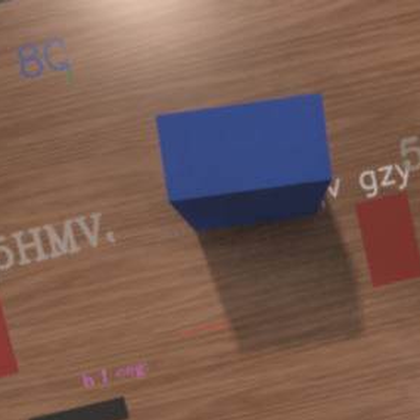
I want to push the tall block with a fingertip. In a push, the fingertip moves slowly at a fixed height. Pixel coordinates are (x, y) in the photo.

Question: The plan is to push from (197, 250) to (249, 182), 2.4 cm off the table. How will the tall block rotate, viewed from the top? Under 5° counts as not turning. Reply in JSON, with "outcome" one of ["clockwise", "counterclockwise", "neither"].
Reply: {"outcome": "clockwise"}
